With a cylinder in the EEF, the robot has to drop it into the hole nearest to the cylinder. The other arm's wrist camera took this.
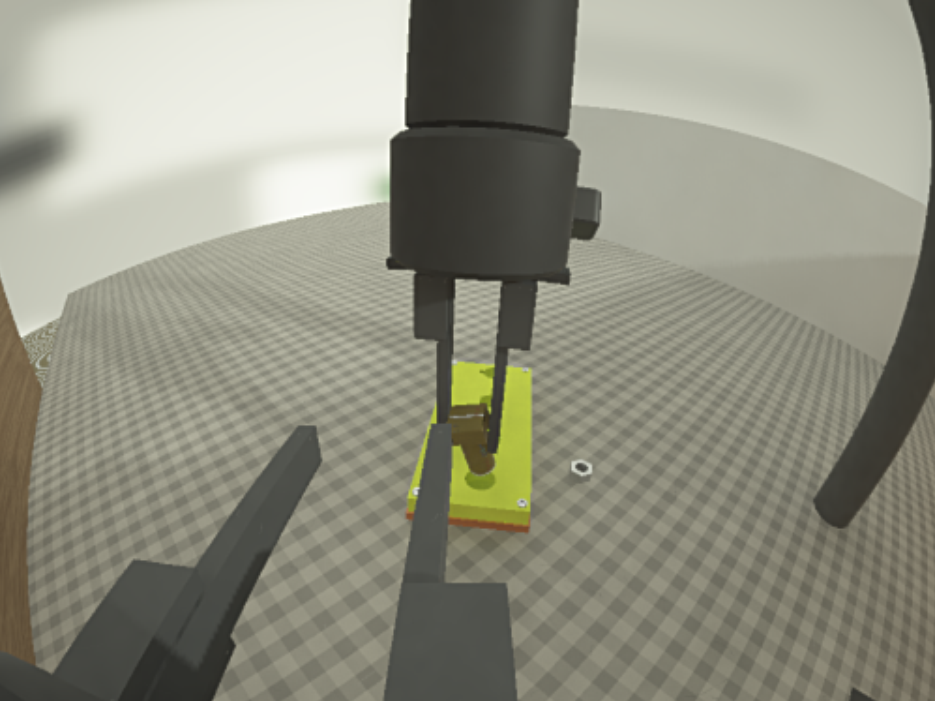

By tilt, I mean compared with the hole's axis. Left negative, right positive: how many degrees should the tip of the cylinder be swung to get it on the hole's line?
-15°

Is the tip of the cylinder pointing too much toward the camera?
No

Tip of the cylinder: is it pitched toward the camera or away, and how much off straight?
Away, 11°

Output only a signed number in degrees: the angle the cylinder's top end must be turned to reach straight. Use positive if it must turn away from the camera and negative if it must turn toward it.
11
